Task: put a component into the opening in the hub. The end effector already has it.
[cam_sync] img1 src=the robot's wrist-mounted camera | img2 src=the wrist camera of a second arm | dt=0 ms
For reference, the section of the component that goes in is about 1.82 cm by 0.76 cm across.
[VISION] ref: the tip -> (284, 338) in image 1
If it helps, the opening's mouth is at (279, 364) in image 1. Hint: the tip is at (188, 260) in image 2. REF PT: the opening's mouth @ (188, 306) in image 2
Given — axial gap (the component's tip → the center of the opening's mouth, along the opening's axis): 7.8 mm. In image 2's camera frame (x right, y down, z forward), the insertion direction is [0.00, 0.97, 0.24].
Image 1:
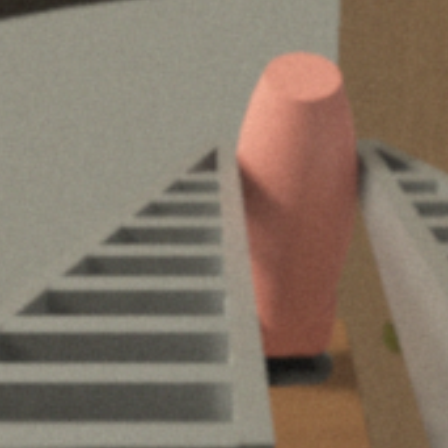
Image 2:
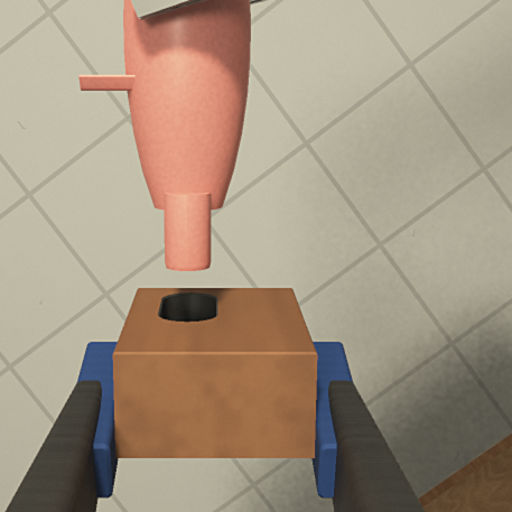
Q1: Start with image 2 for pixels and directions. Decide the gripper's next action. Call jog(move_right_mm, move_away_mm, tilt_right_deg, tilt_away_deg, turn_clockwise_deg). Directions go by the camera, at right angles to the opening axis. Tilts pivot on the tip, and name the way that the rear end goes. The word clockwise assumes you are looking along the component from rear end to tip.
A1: jog(0.0, -0.6, 0, 0, 0)

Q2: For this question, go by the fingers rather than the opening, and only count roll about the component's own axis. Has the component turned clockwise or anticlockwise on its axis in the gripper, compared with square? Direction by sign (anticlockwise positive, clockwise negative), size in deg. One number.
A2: 3
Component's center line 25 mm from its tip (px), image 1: (290, 248)
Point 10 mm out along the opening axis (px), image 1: (282, 331)
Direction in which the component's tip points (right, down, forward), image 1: [0.01, 0.82, 0.57]
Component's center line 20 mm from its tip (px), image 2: (188, 140)
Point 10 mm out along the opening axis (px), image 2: (188, 248)
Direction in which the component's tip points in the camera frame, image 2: [0.00, 0.97, 0.24]
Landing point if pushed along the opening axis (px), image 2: (189, 305)
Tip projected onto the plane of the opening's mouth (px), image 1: (282, 364)
